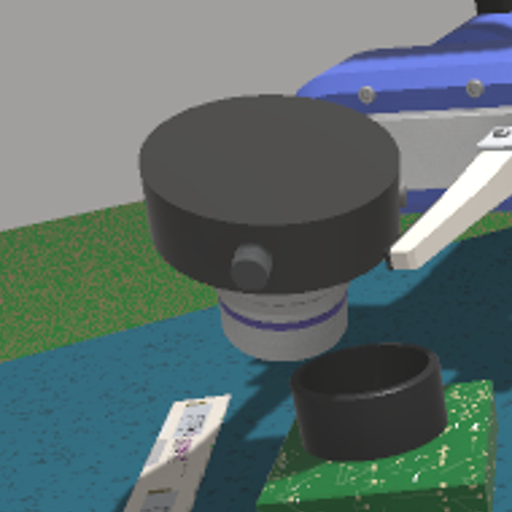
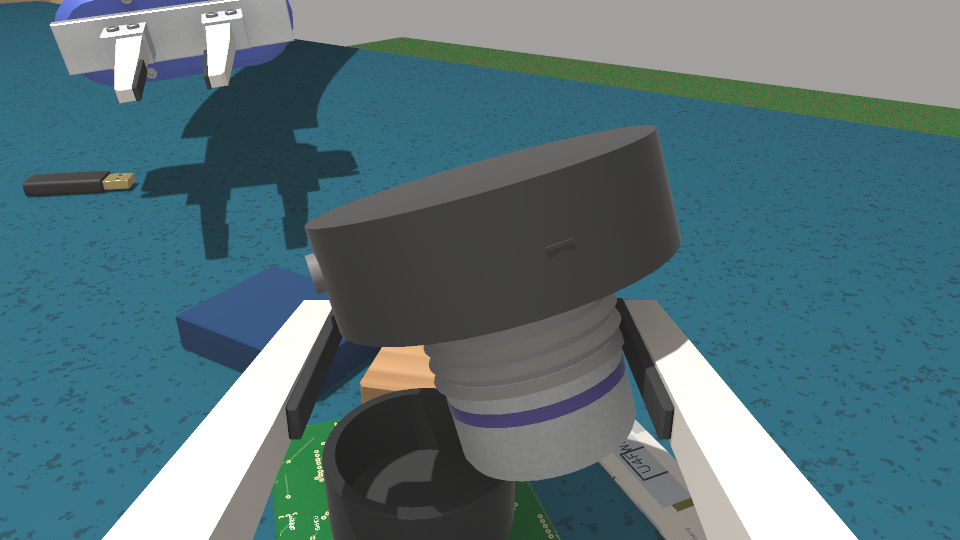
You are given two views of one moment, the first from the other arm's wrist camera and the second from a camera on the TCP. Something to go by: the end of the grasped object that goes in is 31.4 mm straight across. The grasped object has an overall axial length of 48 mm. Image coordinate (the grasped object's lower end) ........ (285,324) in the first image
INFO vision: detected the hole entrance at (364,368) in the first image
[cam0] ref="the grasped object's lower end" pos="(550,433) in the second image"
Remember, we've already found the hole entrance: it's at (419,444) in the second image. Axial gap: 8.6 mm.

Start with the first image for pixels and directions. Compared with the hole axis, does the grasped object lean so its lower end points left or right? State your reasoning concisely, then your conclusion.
Lower end at (285,324)
30 mm back along its center line: (277,222)
If it were straight, that would be at (261,207)
The difference has a component of 14.0 px right
At about 4.23 px/mm, that's 14.0 / 4.23 = 3.3 mm
Its rear end leans asin(3.3 / 30) = 6° that way, so its lower end points left
Final answer: Left

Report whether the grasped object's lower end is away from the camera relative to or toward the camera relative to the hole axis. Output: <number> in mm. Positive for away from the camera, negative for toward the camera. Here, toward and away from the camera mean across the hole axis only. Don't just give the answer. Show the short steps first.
The first image: lower end at (285,324), hole at (364,368)
The second image: lower end at (550,433), hole at (419,444)
Let g be the gap along the axis, d the offset away from the first image's camera, and s the offset to the right in the first image
s ≈ -16.9 mm
In the first image it looks 14.3 mm out along the axis: 0.94 g + 0.34 d + 0.01 s = 14.3
In the second image it looks 0.2 mm out along the axis: 0.76 g - 0.59 d - 0.27 s = 0.2
Solving: g = 8.7 mm, d = 18.6 mm
Final answer: 18.6

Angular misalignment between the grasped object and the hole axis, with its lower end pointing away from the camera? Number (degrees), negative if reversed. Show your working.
If it were straight, the grasped object would be seen about 73° from end-on
It's seen about 53° from end-on
Its rear end leans 73 - 53 = 20° toward the camera, so its lower end points away from the camera
Final answer: 20

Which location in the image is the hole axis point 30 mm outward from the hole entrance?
(342,250)

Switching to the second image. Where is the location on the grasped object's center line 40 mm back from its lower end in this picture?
(490,219)

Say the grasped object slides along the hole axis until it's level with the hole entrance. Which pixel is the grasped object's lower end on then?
(548,470)

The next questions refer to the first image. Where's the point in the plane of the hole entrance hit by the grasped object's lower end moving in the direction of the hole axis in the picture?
(292,356)
